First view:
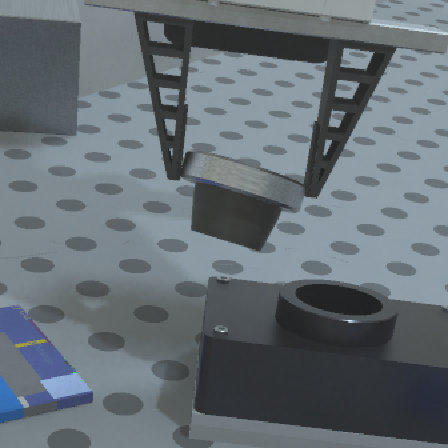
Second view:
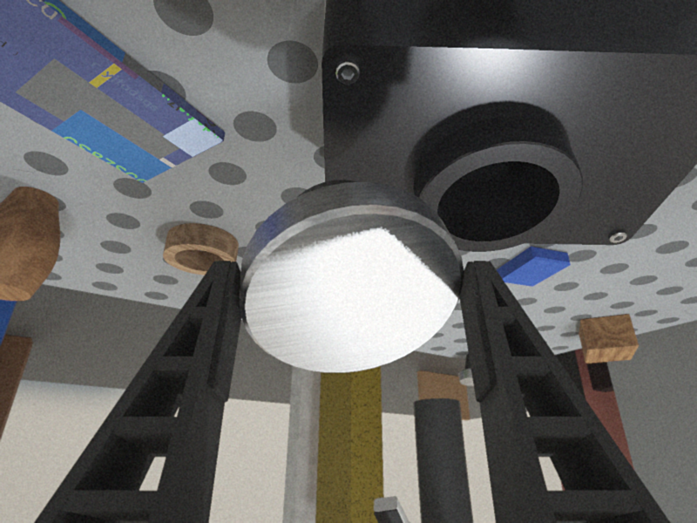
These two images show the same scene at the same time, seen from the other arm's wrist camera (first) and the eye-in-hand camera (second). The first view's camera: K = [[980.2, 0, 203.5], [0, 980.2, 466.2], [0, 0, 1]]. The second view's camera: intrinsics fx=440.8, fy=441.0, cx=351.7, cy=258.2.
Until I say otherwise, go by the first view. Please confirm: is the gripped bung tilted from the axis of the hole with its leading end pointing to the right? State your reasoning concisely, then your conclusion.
Leading end at [225, 240]
20 mm back along its center line: [243, 182]
If it were straight, that would be at [233, 181]
The difference has a component of 8.3 px to the right
At about 2.99 px/mm, that's 8.3 / 2.99 = 2.8 mm
Its tail end leans asin(2.8 / 20) = 8° that way, so its leading end points to the left
Answer: No
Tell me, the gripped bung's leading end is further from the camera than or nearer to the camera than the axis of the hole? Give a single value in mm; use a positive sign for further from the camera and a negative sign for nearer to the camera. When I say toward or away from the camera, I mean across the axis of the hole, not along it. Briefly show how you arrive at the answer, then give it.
The first view: leading end at [225, 240], hole at [338, 299]
The second view: leading end at [337, 228], hole at [496, 205]
Let g be the gap along the axis, d the offset away from the first view's camera, and s the offset to the right in the first view
s ≈ -41.4 mm
In the first view it looks 12.5 mm out along the axis: 0.95 g + 0.31 d + 0.02 s = 12.5
In the second view it looks -4.4 mm out along the axis: 0.77 g - 0.55 d + 0.32 s = -4.4
Solving: g = 13.2 mm, d = 2.4 mm
Answer: +2.4
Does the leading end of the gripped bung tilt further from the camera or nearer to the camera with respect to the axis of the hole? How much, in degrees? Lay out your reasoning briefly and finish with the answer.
If it were straight, the gripped bung would be seen about 74° from end-on
It's seen about 90° from end-on
Its tail end leans 90 - 74 = 16° further from the camera, so its leading end points nearer to the camera
Answer: 16 degrees nearer
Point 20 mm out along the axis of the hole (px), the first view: [350, 242]
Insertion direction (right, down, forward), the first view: [-0.12, 0.87, 0.48]
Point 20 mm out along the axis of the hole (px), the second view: [513, 270]
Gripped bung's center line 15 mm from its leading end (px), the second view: [347, 270]
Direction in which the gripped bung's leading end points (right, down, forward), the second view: [-0.17, -0.63, 0.76]
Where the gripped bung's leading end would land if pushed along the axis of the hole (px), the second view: [338, 186]
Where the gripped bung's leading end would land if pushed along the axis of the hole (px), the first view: [220, 278]
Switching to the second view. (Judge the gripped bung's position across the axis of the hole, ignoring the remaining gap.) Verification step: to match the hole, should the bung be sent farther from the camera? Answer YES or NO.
YES
